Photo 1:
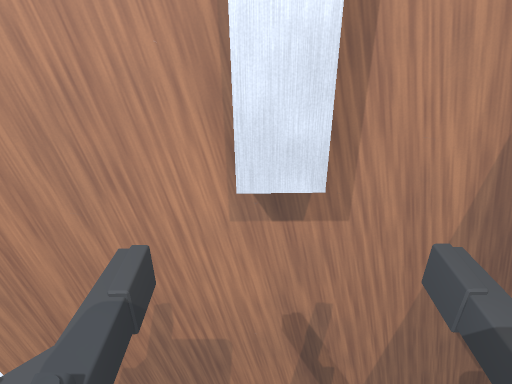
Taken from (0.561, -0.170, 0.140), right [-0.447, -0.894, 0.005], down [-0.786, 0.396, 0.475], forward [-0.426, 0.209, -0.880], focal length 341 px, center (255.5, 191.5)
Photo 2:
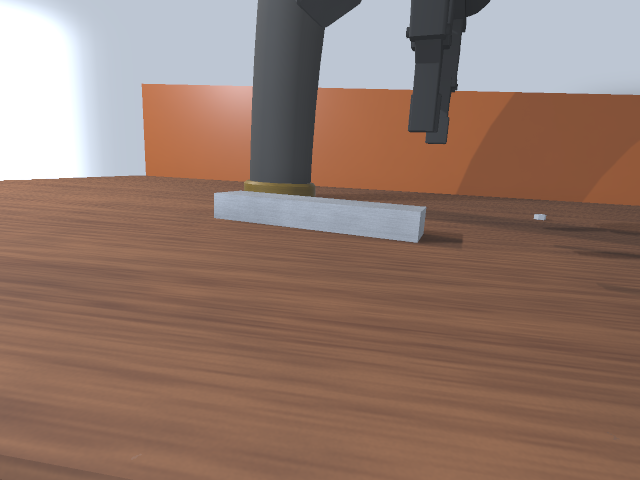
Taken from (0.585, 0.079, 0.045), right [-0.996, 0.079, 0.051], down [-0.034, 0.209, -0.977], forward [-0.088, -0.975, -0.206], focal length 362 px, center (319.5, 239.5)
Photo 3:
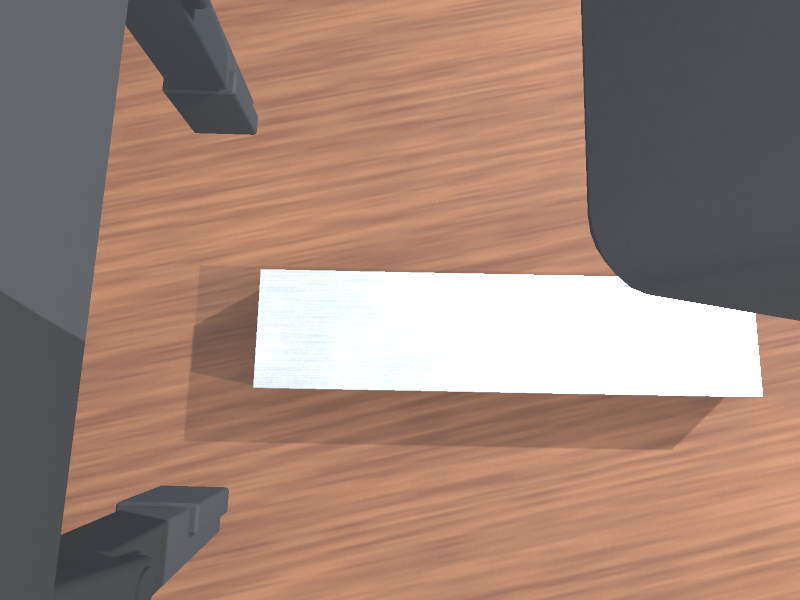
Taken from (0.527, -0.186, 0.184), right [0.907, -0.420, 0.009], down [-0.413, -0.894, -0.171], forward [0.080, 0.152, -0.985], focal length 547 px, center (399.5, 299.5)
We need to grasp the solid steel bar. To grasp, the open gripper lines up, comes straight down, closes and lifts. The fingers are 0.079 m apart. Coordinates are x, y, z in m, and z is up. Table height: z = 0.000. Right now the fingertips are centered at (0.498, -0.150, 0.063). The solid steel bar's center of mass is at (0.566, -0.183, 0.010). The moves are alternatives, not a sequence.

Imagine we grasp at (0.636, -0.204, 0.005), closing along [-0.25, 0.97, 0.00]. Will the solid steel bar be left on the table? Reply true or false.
true

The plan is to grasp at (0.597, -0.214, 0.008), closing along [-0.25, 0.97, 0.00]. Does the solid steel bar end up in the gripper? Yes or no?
No

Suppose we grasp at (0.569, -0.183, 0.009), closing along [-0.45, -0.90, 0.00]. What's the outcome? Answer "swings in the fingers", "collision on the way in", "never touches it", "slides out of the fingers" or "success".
success

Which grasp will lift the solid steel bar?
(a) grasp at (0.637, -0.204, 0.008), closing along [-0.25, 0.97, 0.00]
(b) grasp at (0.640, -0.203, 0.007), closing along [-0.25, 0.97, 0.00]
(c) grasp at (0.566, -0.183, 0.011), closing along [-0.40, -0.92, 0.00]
(c)

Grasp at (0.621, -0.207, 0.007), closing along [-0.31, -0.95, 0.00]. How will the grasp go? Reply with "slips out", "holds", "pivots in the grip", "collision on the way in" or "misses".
pivots in the grip
